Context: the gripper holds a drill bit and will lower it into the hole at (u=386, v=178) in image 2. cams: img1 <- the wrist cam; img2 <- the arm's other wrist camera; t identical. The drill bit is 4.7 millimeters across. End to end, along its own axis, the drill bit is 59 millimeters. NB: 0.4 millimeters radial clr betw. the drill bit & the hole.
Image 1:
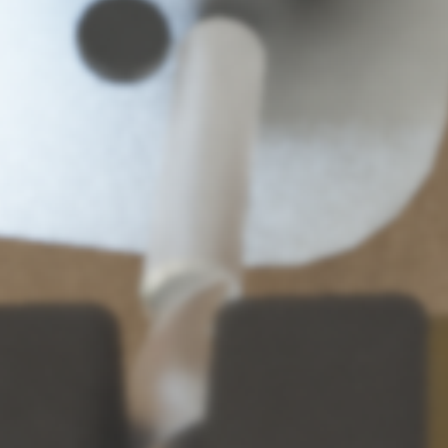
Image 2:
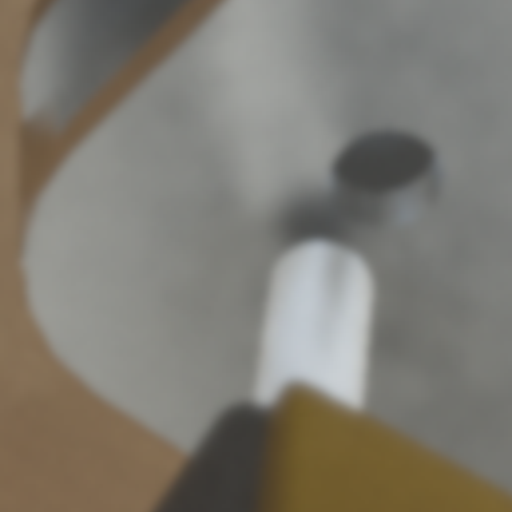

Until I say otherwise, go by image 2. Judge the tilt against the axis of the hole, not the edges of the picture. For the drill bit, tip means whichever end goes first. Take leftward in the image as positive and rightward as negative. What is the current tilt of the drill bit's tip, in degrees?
-6°
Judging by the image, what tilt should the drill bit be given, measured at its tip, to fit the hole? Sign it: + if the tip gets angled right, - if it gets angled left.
-6°
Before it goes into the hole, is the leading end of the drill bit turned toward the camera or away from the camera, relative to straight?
away
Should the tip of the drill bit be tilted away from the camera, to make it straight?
No
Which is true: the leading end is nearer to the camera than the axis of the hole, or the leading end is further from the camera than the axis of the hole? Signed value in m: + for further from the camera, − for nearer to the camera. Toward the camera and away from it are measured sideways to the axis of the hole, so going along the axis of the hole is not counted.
+0.004
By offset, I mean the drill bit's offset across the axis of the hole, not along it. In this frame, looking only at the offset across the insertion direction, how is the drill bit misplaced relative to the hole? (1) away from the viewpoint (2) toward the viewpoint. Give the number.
1
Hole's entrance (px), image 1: [123, 38]
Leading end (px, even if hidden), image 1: [220, 54]
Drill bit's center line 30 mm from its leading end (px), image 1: [185, 343]
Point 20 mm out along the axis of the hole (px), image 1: [110, 152]
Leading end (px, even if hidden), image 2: [321, 282]
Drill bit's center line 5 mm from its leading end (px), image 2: [316, 332]
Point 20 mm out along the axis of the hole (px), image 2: [423, 437]
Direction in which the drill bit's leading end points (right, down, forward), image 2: [-0.02, -0.52, 0.85]
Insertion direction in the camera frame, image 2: [-0.13, -0.64, 0.76]
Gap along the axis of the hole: 0.002 m
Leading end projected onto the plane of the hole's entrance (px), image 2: [318, 255]
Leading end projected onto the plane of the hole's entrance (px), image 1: [221, 42]
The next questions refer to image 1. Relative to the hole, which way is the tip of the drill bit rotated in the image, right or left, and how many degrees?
Right, 2 degrees
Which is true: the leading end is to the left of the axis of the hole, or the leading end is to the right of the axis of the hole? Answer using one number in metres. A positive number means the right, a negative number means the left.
+0.005
